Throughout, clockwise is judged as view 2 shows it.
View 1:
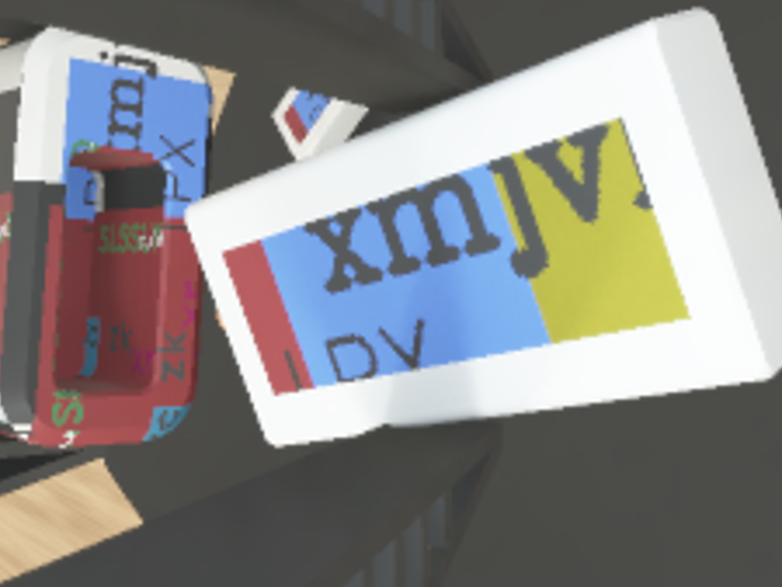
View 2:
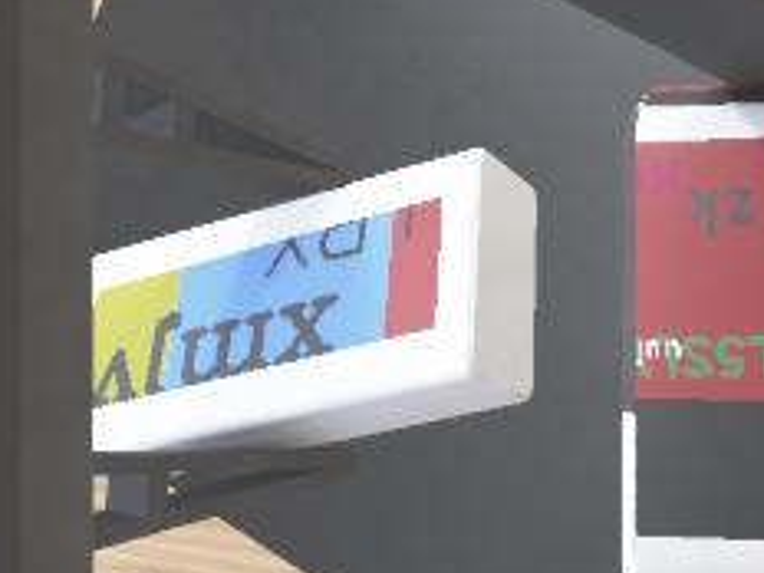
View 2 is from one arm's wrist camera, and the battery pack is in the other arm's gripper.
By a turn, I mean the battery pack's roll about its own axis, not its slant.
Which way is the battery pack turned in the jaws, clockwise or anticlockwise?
clockwise

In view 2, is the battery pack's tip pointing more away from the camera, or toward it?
toward

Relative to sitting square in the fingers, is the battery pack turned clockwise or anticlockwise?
clockwise
